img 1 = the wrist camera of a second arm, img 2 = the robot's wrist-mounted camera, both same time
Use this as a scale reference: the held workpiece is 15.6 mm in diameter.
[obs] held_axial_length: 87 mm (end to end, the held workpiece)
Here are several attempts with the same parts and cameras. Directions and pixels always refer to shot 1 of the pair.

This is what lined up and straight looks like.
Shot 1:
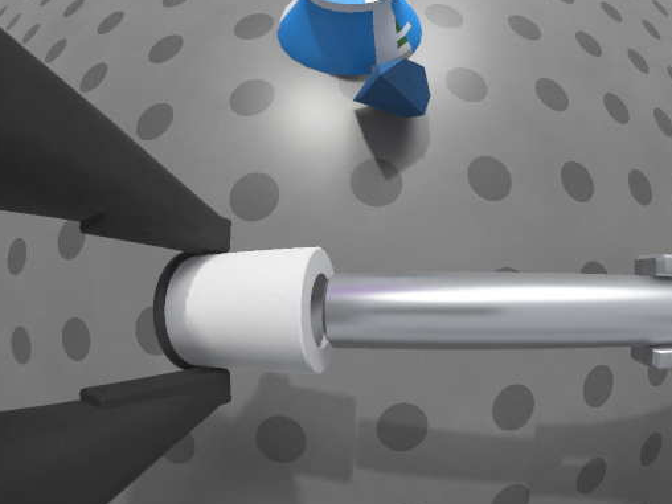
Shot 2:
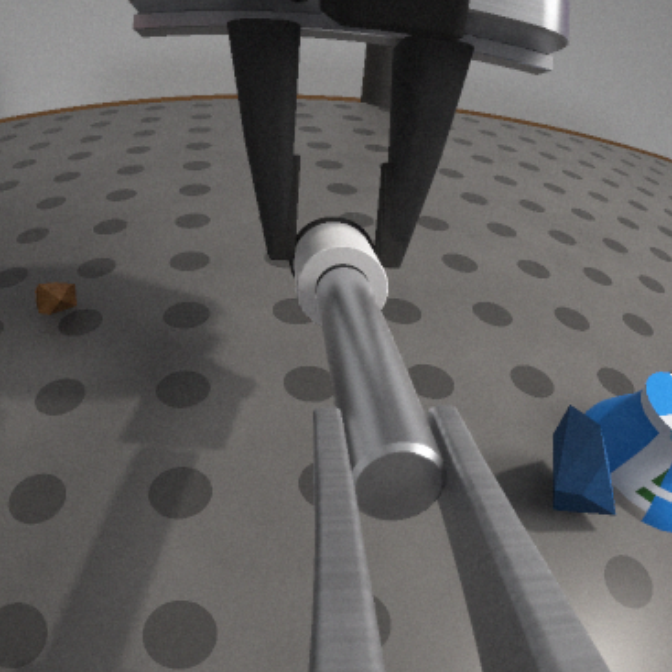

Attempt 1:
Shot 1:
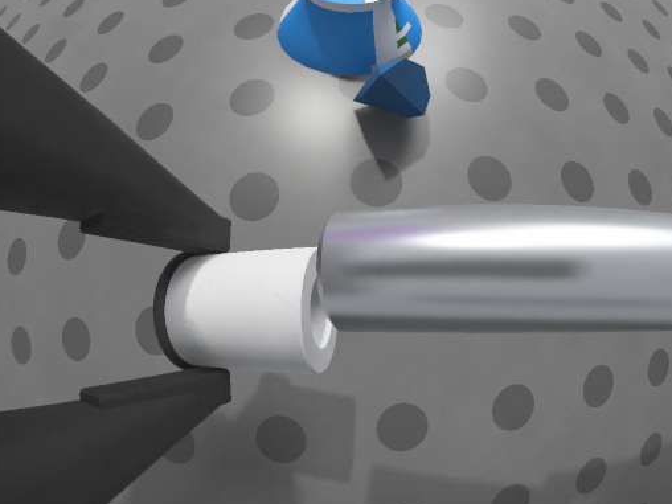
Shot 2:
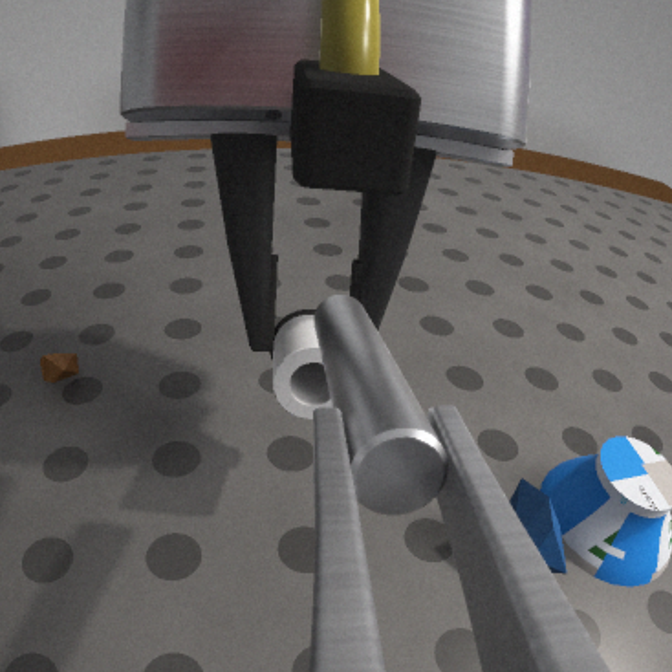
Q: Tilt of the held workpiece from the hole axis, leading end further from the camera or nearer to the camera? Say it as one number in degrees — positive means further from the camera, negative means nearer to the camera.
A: 4

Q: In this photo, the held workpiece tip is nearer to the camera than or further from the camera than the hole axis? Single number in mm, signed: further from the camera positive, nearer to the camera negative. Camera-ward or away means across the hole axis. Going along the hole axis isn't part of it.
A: -26

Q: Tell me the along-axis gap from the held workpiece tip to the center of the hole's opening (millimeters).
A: 10 mm

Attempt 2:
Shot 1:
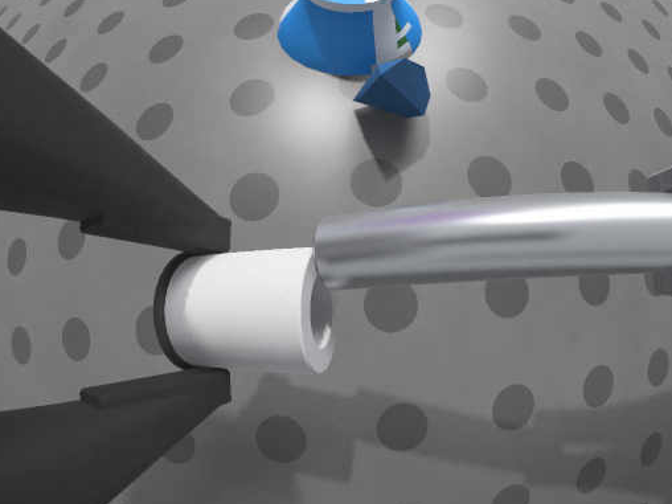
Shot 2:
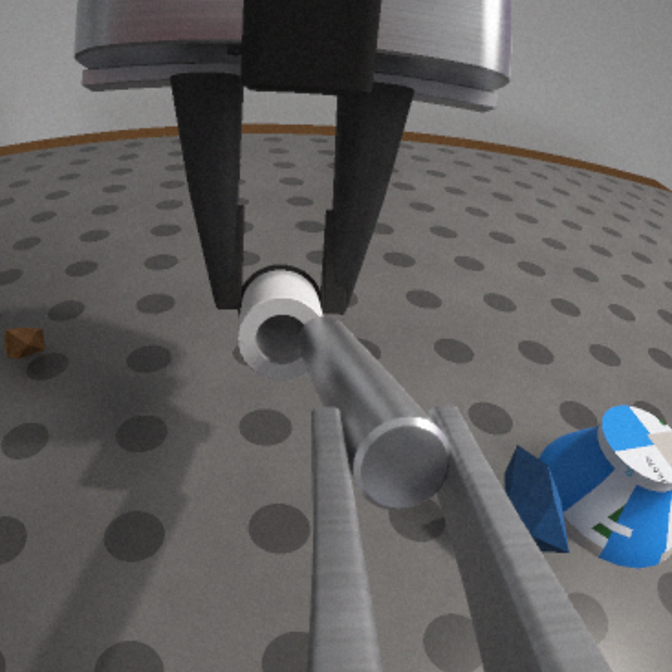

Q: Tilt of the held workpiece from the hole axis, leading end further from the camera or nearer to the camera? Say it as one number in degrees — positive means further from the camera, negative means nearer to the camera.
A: 9

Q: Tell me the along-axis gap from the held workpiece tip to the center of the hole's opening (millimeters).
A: 1 mm

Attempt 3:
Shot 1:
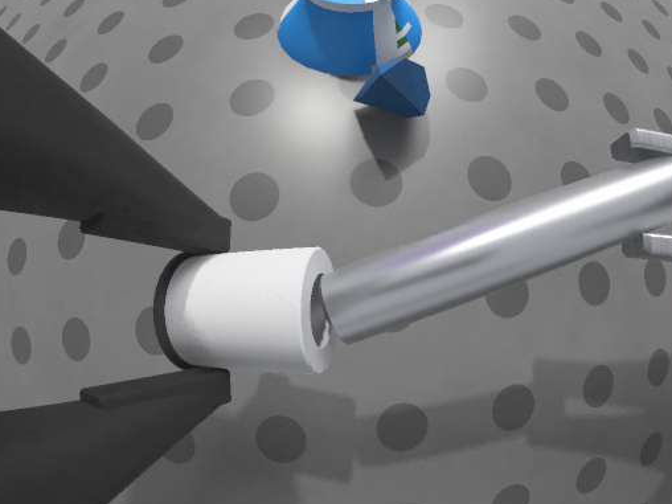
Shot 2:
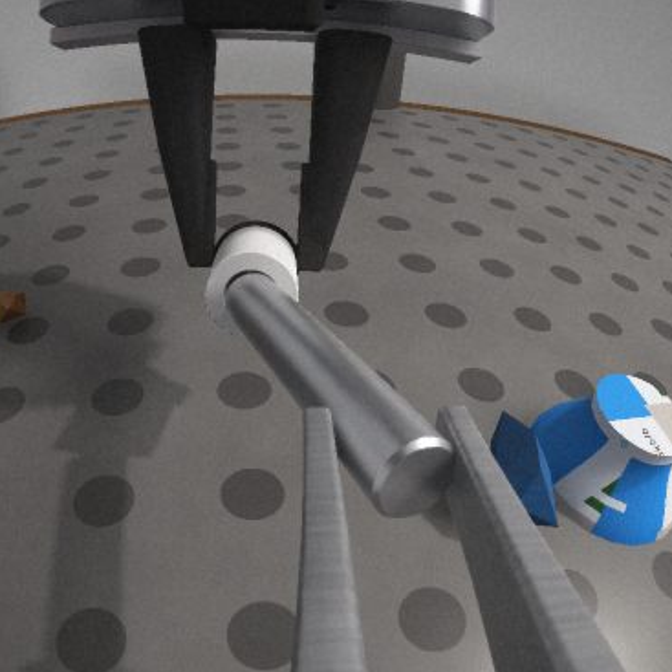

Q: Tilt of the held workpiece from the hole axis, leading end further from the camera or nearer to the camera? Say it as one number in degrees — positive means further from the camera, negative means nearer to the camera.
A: 2

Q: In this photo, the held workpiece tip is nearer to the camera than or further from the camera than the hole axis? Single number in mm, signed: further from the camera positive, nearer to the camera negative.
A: 0

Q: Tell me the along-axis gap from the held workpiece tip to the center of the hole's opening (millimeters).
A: 2 mm
